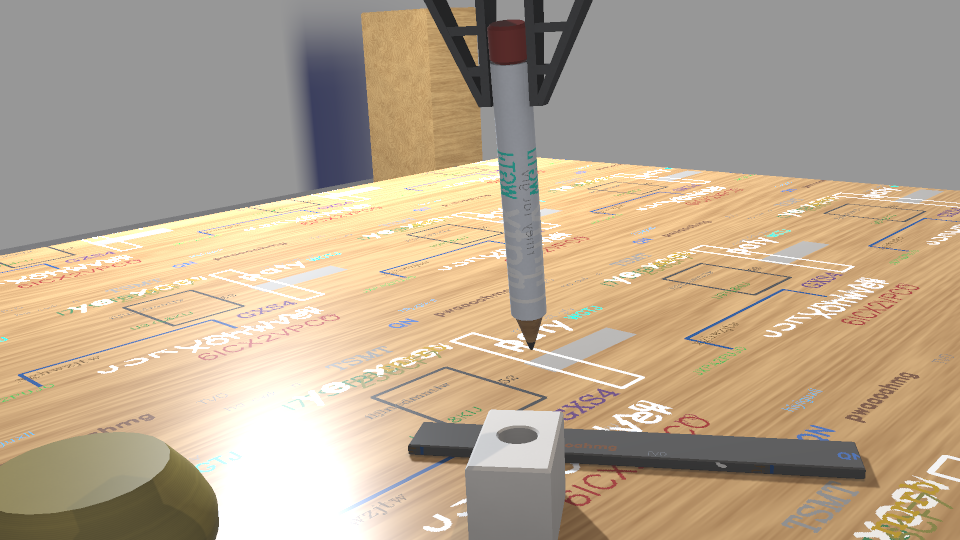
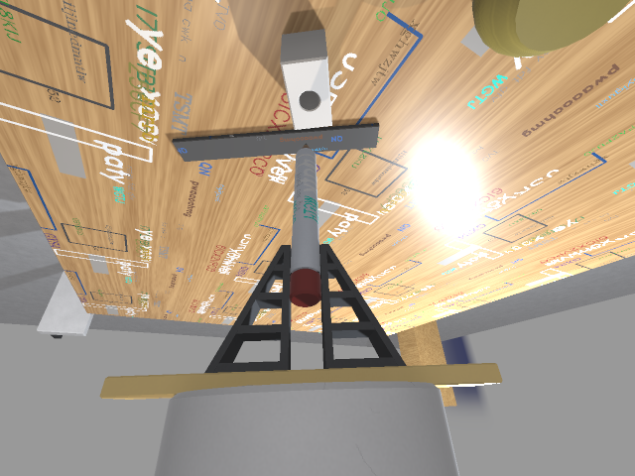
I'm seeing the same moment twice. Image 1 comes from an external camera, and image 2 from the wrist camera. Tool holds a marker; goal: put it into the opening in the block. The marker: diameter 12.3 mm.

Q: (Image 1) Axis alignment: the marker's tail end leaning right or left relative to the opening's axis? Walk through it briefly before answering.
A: Leading end at (531, 349)
50 mm back along its center line: (521, 217)
If it were straight, that would be at (526, 208)
The difference has a component of 5.5 px left
At about 3.02 px/mm, that's 5.5 / 3.02 = 1.8 mm
Its tail end leans asin(1.8 / 50) = 2° that way, so its leading end points right
Answer: Left
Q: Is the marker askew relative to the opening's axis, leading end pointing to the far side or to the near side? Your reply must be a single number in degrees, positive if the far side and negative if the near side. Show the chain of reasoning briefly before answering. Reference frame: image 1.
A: If it were straight, the marker would be seen about 70° from end-on
It's seen about 59° from end-on
Its tail end leans 70 - 59 = 11° to the near side, so its leading end points to the far side
Answer: 11
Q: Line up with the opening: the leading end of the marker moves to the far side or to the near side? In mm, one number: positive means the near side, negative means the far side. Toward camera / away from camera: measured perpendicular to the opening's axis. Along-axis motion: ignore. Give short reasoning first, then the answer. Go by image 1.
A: Image 1: leading end at (531, 349), opening at (518, 434)
Image 2: leading end at (305, 144), opening at (309, 101)
Let g be the gap along the axis, d the offset away from image 1's camera, and s the offset to the right in image 1
s ≈ 5.8 mm
In image 1 it looks 29.3 mm out along the axis: 0.91 g + 0.42 d = 29.3
In image 2 it looks 24.8 mm out along the axis: 0.55 g + 0.81 d + 0.2 s = 24.8
Solving: g = 27.3 mm, d = 10.7 mm
Answer: 10.7
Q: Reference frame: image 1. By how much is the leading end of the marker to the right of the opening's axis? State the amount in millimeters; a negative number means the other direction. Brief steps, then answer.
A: Leading end at (531, 349), opening at (518, 434)
Gap along the axis ≈ 27.4 mm
Pushed straight in, it lands at (534, 421)
Its miss has a component of 16.5 px right
Scale that way ≈ 2.84 px/mm
Offset = 16.5 / 2.84 = 5.8 mm
Answer: 5.8
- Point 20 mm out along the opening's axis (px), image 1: (515, 380)
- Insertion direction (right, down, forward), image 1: [0.05, 0.97, 0.26]
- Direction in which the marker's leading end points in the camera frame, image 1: [0.09, 0.90, 0.43]
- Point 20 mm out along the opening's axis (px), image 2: (310, 120)
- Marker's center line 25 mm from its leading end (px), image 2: (305, 166)
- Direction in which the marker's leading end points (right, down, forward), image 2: [-0.02, -0.74, 0.67]
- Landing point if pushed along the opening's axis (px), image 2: (305, 116)
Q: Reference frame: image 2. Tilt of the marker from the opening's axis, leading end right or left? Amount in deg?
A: Right, 1 deg
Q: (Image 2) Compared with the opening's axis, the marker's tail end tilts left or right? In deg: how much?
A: Left, 1 deg
